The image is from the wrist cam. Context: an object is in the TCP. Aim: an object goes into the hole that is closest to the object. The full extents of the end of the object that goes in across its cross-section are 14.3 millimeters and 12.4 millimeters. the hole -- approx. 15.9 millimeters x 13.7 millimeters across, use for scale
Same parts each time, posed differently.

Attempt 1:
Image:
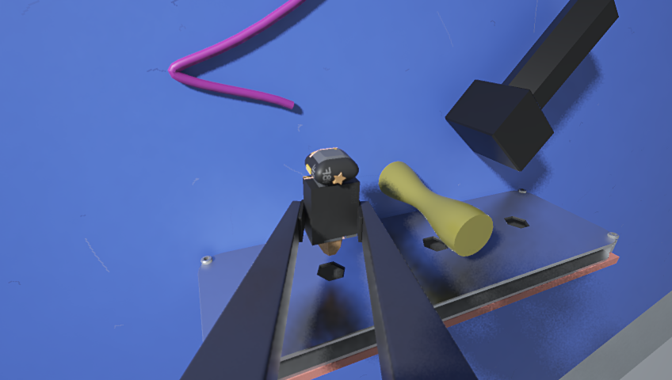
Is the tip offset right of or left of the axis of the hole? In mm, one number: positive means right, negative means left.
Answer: -0.6
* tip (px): (330, 251)
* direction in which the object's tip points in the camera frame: [-0.02, 0.88, 0.48]

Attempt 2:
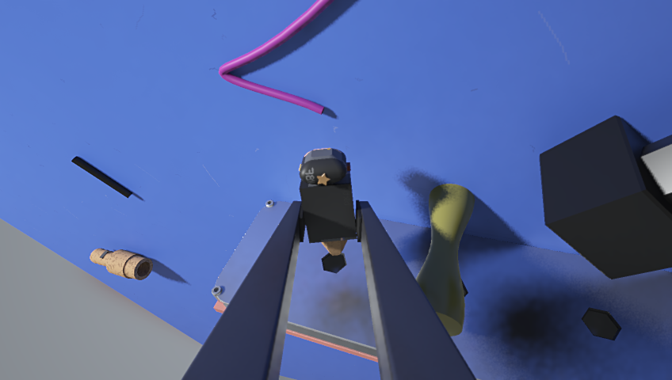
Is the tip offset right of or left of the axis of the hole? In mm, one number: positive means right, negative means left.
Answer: 2.5
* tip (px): (335, 251)
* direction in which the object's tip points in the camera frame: [0.11, 0.87, 0.47]

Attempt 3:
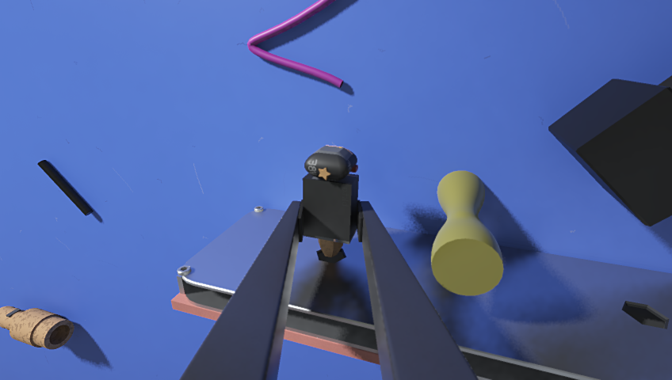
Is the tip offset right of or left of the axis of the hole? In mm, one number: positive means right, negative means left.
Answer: -0.6
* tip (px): (330, 253)
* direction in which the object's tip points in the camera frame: [-0.02, 0.92, 0.39]

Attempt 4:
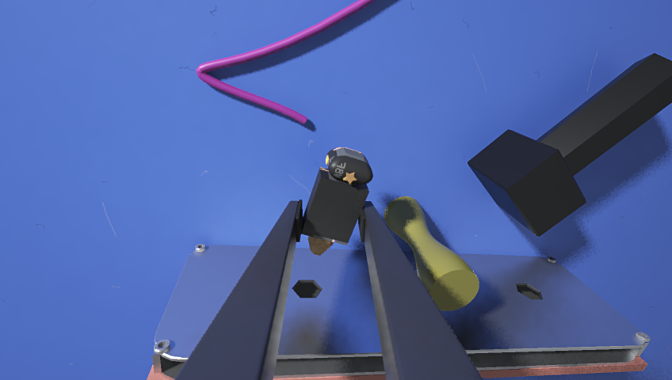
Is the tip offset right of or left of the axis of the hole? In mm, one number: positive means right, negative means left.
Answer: 2.3
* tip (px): (316, 251)
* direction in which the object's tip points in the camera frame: [-0.33, 0.87, 0.37]

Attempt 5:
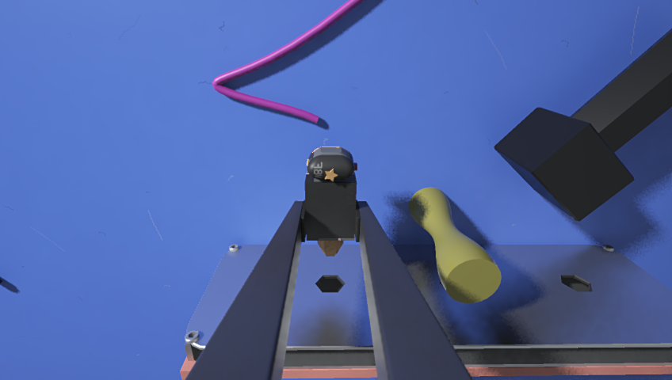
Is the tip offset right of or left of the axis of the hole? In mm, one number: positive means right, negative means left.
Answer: 0.0
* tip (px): (330, 253)
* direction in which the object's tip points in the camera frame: [-0.02, 0.91, 0.41]

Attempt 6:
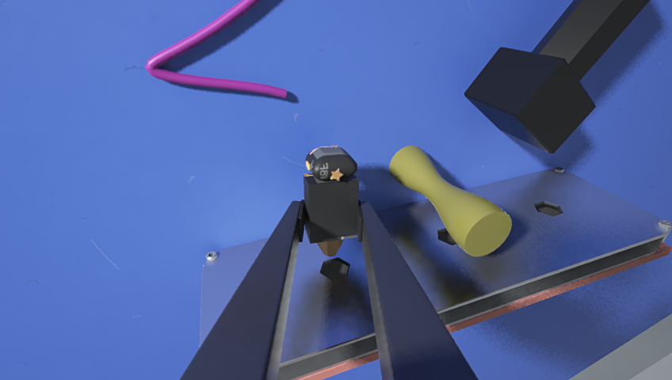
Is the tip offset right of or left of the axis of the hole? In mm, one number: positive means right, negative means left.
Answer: -1.8
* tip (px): (330, 253)
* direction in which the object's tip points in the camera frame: [-0.02, 0.91, 0.41]

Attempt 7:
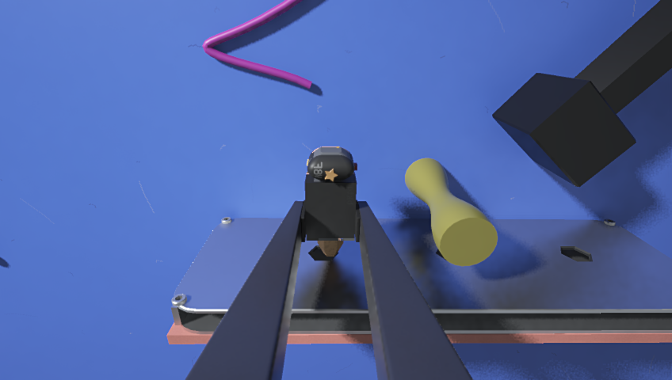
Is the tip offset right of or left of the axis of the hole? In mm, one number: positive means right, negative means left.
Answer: 3.9
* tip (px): (330, 253)
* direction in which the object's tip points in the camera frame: [-0.02, 0.91, 0.41]

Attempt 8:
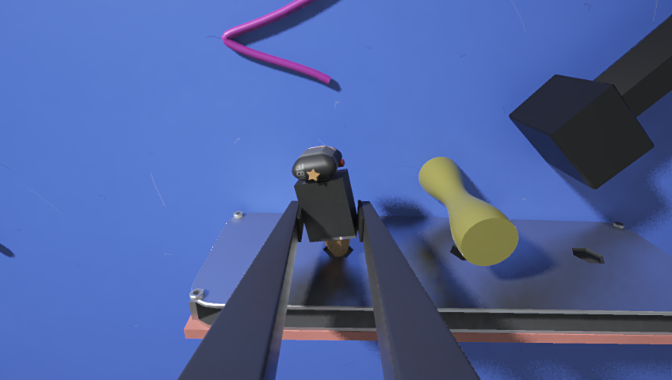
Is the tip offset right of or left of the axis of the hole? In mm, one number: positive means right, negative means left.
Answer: 1.0
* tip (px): (340, 252)
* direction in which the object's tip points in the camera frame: [0.21, 0.91, 0.37]
